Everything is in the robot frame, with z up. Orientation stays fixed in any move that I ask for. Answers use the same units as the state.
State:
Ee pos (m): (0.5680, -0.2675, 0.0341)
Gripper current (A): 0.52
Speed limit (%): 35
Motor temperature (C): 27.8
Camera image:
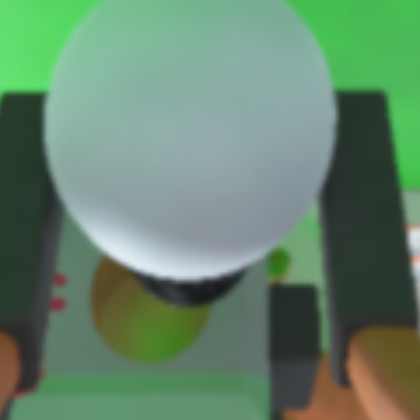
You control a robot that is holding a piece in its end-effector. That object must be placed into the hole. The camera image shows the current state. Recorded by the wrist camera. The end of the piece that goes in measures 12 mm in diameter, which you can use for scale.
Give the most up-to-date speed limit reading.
35%
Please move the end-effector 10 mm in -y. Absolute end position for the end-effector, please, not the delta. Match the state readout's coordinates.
(0.5680, -0.2775, 0.0341)
